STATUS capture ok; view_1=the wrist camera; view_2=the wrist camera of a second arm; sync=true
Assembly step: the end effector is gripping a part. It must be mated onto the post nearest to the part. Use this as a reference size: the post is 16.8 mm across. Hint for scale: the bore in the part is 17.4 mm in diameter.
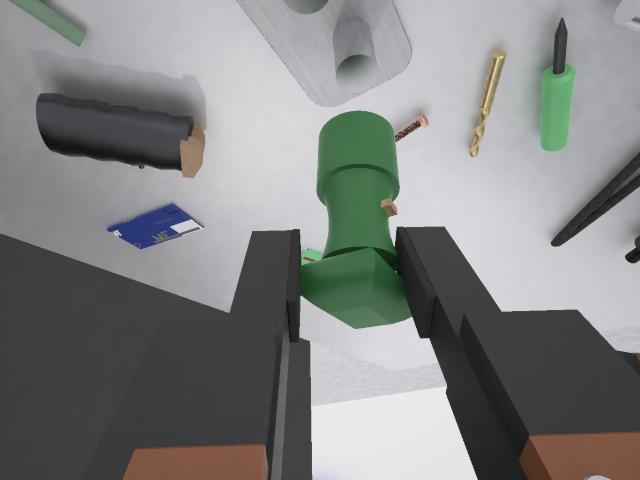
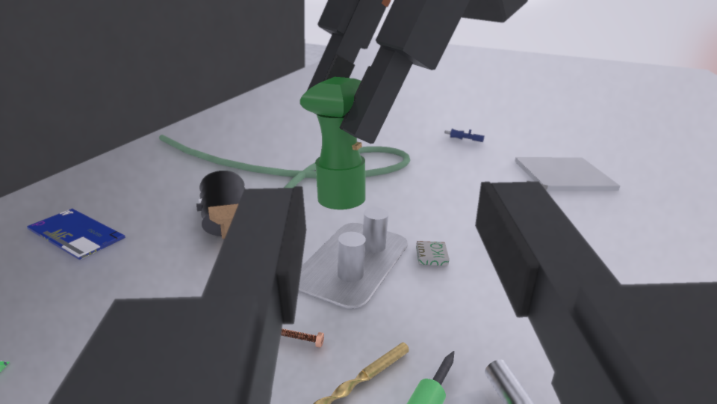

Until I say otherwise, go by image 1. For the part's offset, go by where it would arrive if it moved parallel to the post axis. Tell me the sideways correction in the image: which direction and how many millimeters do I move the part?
Right, 3.3 mm
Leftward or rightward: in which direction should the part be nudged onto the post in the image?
Rightward
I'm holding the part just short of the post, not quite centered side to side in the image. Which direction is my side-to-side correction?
Rightward.
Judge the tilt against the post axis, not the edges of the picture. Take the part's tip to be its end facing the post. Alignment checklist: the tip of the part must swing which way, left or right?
left
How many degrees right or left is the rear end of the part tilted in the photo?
4° left.
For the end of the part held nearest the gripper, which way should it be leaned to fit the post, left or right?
right
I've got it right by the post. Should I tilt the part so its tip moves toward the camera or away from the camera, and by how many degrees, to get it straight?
Tip away from the camera, 2°
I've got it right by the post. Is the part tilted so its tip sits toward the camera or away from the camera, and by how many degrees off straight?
Tip toward the camera, 2°
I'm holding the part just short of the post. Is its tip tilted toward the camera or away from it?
Toward the camera.
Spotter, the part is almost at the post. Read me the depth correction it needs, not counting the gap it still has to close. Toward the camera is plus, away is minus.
+6.7 mm
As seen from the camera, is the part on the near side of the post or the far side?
far
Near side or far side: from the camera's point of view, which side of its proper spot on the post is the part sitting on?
Far side
